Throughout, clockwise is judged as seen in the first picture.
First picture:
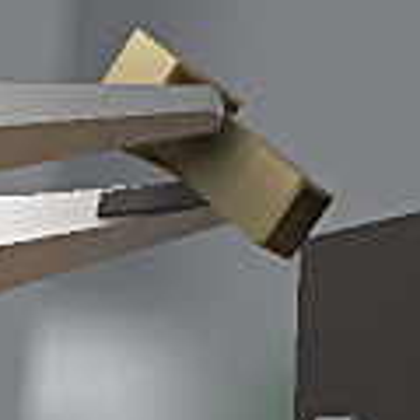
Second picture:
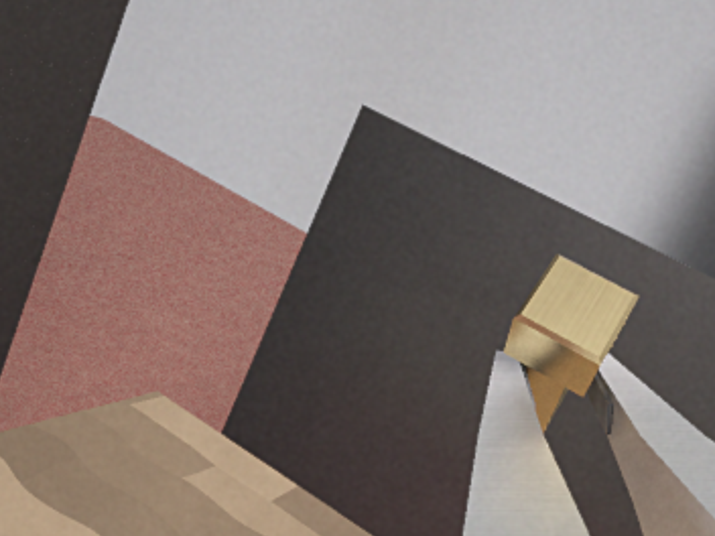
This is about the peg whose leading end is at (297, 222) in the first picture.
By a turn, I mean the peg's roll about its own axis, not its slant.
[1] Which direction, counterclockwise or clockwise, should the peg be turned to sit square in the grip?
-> Clockwise
